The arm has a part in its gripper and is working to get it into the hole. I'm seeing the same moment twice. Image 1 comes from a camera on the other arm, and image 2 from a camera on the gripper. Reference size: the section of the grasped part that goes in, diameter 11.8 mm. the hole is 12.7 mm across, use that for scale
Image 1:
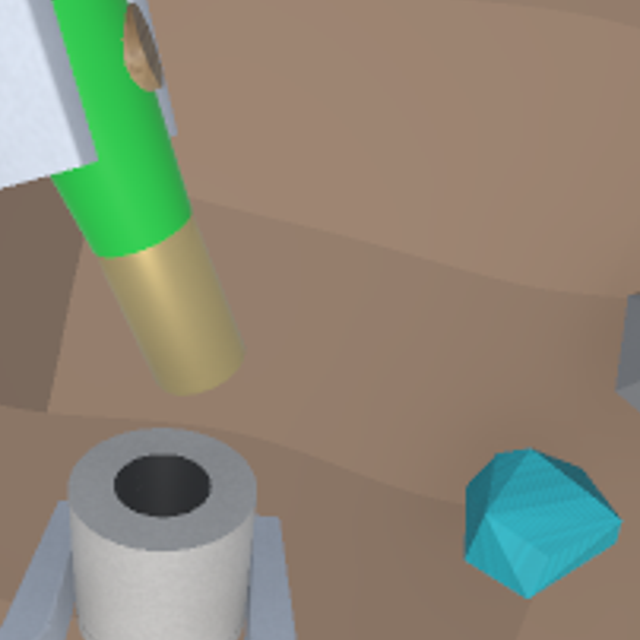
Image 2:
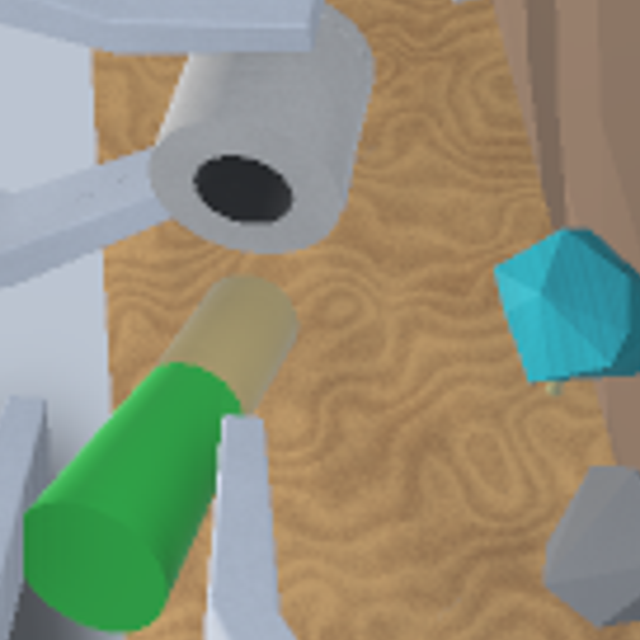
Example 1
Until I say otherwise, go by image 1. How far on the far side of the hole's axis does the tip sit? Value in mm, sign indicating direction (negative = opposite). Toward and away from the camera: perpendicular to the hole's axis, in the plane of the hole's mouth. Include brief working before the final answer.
Image 1: tip at (201, 366), hole at (162, 484)
Image 2: tip at (252, 315), hole at (243, 191)
Let g be the gap along the axis, d the offset away from image 1's camera, and s the offset to the right in image 1
s ≈ 4.4 mm
In image 1 it looks 14.4 mm out along the axis: 0.76 g + 0.65 d - 0.02 s = 14.4
In image 2 it looks 13.6 mm out along the axis: 0.78 g - 0.29 d + 0.56 s = 13.6
Solving: g = 15.7 mm, d = 3.9 mm
Answer: 3.9
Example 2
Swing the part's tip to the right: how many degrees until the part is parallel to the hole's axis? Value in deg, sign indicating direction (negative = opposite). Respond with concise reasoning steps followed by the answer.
Tip at (201, 366)
30 mm back along its center line: (102, 138)
If it were straight, that would be at (211, 118)
The difference has a component of 108.6 px to the left
At about 9.74 px/mm, that's 108.6 / 9.74 = 11.1 mm
Its rear end leans asin(11.1 / 30) = 22° that way, so its tip points to the right
Answer: -22
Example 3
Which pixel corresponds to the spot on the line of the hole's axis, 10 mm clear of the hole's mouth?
(163, 421)
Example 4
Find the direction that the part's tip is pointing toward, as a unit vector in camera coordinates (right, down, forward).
[0.35, 0.76, 0.55]
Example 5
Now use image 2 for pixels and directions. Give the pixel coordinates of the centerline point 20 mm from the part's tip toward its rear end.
(189, 413)
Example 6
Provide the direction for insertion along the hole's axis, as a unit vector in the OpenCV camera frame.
[0.26, -0.79, 0.56]
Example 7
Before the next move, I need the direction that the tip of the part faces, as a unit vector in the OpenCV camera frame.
[0.37, -0.50, 0.78]
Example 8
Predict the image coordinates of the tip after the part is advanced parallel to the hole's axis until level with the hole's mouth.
(281, 214)
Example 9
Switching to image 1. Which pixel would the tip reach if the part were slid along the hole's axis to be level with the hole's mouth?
(197, 466)
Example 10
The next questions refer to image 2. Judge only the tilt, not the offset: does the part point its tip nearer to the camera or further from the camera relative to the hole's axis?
Further
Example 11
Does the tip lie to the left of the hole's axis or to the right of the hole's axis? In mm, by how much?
5.4 mm right
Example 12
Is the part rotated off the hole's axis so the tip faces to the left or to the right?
Right
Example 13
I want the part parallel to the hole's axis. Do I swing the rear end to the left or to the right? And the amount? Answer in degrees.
10° right
